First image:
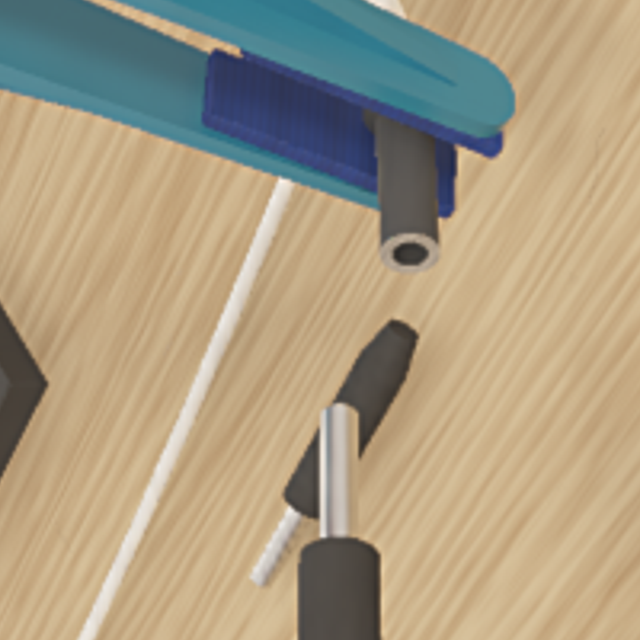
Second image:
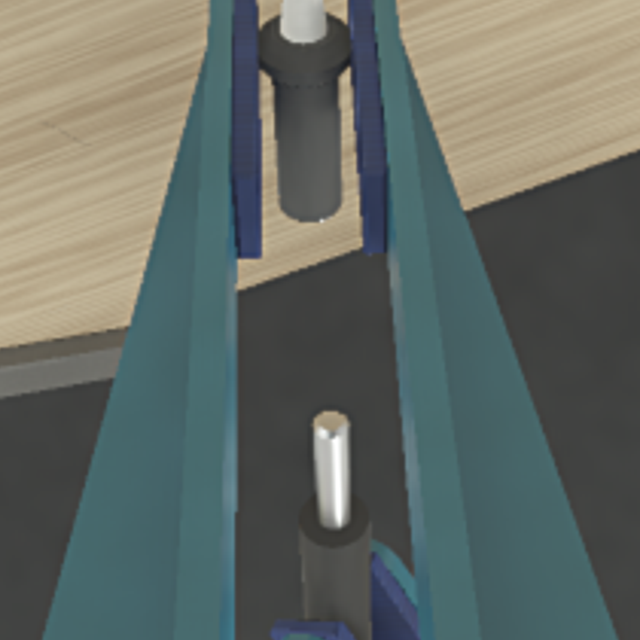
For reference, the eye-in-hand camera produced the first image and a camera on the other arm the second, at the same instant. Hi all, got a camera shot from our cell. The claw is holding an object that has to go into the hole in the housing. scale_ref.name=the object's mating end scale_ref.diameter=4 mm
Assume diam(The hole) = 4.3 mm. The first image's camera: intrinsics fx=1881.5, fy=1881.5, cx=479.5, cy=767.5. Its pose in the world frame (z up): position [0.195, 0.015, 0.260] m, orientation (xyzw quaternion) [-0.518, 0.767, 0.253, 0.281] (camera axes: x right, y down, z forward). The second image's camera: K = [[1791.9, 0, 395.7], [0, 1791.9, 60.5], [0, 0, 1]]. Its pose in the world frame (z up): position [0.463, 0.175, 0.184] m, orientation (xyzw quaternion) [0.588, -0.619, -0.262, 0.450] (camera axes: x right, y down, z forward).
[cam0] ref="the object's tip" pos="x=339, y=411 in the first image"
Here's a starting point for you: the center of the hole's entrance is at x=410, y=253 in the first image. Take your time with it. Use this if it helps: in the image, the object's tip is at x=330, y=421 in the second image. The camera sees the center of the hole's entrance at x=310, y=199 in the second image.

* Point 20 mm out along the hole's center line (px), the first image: x=416, y=399
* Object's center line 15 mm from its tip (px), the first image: x=339, y=532
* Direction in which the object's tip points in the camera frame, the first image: [-0.03, -0.91, 0.41]
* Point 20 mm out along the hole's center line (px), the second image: x=315, y=322
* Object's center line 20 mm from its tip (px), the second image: x=334, y=528
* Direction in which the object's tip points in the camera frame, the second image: [0.00, -0.77, -0.64]
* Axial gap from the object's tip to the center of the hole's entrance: 25.3 mm
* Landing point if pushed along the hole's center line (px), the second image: x=325, y=268
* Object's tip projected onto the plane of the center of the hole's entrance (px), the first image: x=335, y=221

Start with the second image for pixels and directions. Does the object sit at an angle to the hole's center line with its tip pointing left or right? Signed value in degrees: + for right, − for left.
0

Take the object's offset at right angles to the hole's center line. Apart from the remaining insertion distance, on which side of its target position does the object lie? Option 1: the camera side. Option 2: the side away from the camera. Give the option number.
1

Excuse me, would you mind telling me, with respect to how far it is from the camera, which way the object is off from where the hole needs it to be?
Too near the camera

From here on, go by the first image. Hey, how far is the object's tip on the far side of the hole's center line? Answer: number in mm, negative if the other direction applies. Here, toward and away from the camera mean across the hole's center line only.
-5.8

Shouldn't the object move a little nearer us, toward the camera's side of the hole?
No
